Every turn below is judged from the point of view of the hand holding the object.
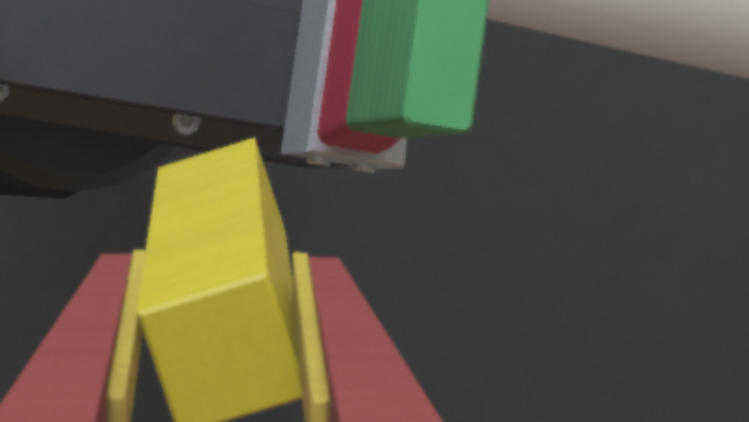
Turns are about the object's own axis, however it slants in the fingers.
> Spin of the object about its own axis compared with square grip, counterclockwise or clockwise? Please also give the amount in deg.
19° counterclockwise
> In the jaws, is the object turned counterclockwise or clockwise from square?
counterclockwise
